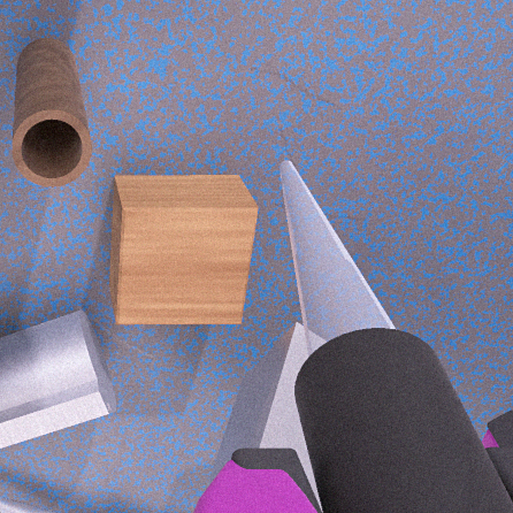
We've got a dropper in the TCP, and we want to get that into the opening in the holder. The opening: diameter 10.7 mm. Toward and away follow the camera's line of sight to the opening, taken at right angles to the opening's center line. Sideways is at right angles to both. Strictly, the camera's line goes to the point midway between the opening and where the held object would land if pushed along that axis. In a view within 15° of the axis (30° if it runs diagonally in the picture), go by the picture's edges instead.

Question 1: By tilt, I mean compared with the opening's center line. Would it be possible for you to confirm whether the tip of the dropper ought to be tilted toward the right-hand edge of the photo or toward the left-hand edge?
It ought to be tilted toward the left-hand edge.
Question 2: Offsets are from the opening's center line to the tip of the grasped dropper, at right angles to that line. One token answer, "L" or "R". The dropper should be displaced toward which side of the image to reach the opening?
L
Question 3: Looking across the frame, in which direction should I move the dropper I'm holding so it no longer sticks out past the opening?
To the left.
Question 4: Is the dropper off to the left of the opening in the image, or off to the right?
It's off to the right.
